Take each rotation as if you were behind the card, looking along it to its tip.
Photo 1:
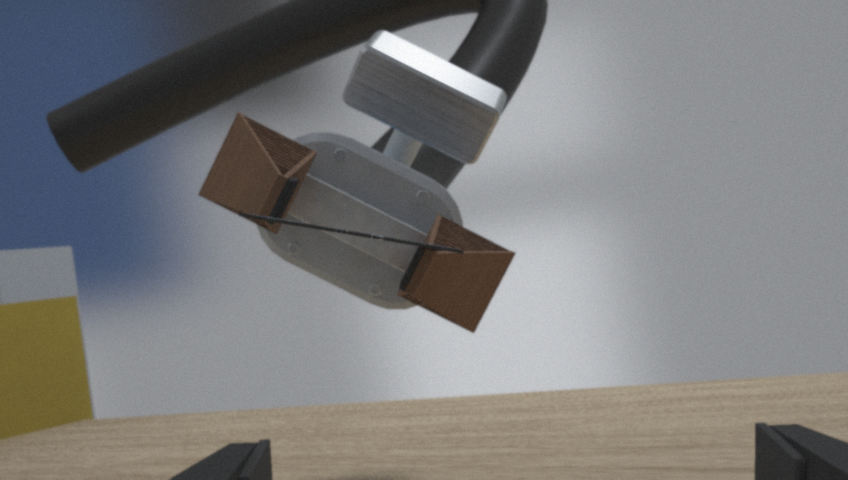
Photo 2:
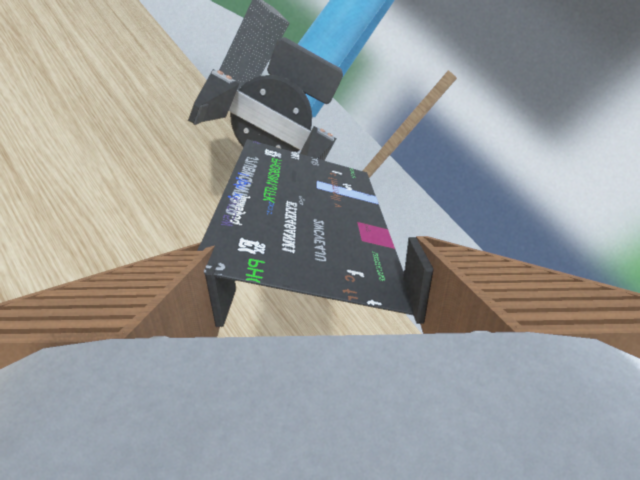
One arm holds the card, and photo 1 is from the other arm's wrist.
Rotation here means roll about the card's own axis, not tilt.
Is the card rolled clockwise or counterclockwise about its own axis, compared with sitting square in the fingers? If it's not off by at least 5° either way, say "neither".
Clockwise
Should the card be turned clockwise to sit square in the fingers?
No
